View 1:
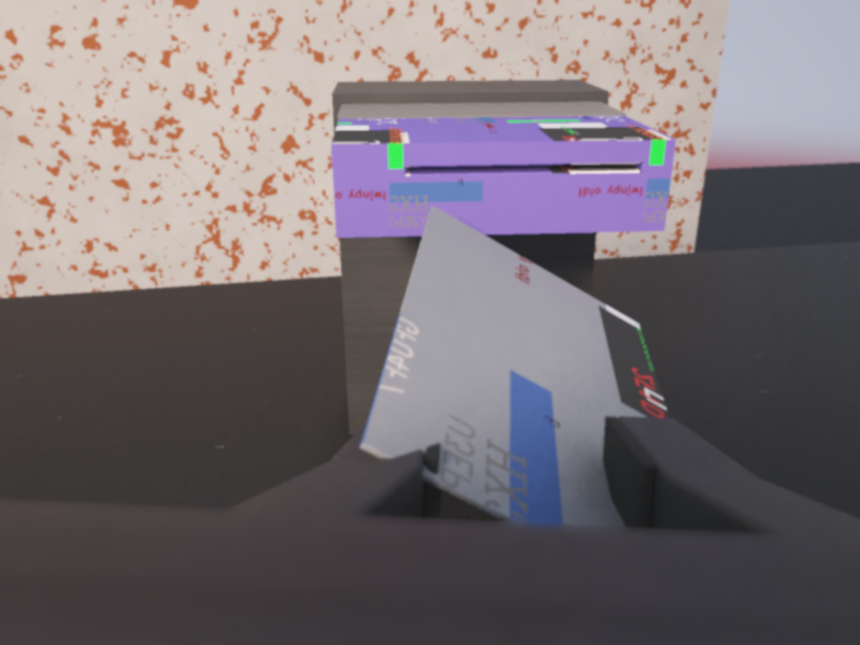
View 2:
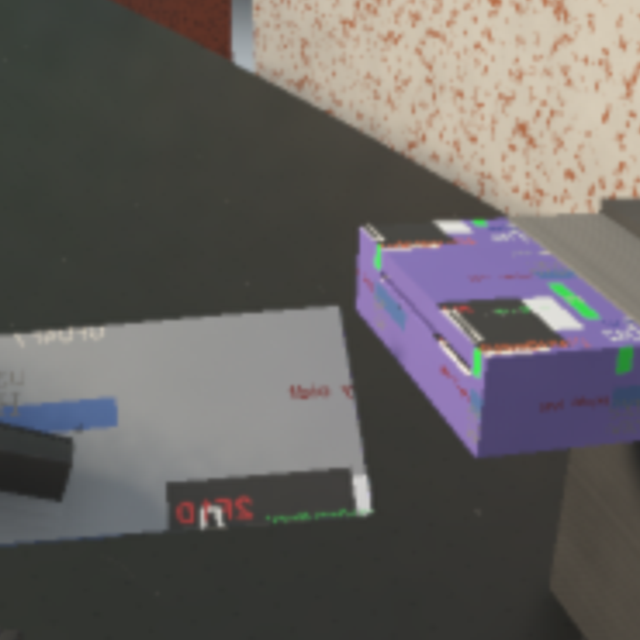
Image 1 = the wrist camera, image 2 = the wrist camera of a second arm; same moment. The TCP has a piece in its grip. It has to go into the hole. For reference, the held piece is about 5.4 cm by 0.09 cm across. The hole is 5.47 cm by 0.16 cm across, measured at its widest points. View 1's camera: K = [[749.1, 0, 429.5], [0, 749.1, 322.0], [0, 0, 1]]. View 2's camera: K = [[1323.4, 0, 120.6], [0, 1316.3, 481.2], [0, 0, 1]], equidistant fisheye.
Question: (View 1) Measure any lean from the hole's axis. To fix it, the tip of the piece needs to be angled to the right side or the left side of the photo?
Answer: It needs to be angled to the left side.
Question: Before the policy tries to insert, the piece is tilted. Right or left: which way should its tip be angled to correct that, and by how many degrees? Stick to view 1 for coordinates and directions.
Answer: Left, 9 degrees
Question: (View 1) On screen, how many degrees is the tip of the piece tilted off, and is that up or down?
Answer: 4°, up
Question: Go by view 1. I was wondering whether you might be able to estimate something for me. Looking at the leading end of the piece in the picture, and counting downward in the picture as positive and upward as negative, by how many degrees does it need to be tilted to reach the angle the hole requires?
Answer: +4°
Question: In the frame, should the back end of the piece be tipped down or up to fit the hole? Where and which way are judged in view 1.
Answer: up
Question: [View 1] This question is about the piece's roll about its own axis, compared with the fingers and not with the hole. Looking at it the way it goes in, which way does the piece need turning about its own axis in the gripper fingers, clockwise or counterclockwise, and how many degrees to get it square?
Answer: 29° counterclockwise
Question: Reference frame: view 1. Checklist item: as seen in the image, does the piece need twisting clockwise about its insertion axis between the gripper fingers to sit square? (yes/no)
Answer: No
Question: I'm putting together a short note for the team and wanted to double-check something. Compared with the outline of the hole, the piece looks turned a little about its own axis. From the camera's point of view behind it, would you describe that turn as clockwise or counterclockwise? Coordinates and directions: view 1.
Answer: Clockwise
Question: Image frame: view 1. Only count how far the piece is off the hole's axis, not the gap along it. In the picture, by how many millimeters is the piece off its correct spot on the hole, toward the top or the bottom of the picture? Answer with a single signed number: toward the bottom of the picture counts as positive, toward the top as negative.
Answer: +18.8 mm
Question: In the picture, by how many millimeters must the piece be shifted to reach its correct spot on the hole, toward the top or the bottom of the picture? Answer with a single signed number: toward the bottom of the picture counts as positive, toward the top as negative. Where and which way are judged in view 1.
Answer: -18.8 mm
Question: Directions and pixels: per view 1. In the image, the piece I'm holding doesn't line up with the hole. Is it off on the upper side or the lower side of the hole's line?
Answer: lower
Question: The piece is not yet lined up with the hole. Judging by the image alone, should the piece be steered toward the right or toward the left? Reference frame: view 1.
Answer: Toward the left
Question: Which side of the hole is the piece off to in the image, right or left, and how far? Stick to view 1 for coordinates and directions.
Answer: Right, 1.0 mm
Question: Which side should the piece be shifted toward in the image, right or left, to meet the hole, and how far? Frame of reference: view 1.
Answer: Left, 1.0 mm
